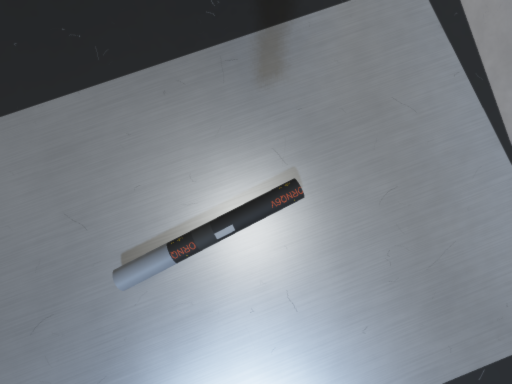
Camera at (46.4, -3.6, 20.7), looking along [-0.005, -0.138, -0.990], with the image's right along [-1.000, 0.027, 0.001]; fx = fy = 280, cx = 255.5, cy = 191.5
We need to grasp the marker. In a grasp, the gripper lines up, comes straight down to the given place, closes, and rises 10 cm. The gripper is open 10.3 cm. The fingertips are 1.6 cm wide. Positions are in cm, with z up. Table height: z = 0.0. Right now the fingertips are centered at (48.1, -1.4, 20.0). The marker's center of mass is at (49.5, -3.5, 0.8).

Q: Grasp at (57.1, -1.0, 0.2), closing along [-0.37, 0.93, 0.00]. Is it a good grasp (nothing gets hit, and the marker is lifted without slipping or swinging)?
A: No.
